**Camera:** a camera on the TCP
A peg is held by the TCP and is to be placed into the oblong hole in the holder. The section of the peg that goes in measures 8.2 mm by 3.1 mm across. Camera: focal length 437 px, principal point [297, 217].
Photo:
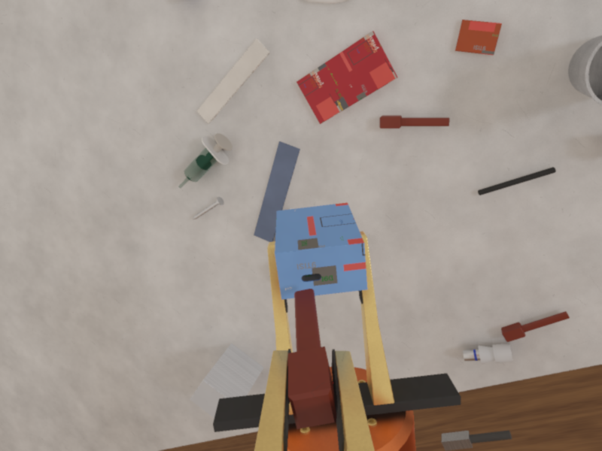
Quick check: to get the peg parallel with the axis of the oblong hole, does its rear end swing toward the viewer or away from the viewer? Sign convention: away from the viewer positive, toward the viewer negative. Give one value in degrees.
2

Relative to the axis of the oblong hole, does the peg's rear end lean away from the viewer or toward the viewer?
Toward

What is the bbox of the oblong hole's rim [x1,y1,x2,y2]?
[301, 273, 321, 281]

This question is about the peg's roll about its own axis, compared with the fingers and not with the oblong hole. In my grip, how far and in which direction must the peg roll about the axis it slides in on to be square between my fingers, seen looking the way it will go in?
12° clockwise

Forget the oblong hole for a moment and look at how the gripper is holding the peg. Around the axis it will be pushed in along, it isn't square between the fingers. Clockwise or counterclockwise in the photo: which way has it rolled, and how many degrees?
counterclockwise, 12 degrees

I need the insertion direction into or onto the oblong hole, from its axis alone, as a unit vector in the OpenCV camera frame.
[-0.03, -0.36, 0.93]

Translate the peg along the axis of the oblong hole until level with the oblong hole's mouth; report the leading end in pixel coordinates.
[303, 283]

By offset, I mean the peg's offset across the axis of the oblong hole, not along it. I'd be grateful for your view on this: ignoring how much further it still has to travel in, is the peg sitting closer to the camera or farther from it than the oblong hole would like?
farther

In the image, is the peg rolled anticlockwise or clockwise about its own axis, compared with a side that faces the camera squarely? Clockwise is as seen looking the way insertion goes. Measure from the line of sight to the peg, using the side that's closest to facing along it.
Anticlockwise

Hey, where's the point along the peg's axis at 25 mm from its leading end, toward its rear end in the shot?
[306, 326]

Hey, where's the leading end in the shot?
[304, 292]

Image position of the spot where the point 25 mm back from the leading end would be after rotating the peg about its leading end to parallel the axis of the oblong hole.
[307, 328]

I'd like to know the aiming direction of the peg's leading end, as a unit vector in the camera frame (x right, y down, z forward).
[-0.03, -0.33, 0.94]

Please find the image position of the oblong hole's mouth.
[311, 277]

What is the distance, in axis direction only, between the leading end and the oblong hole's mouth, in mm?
7.3 mm

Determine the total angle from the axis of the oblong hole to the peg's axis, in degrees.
2 degrees
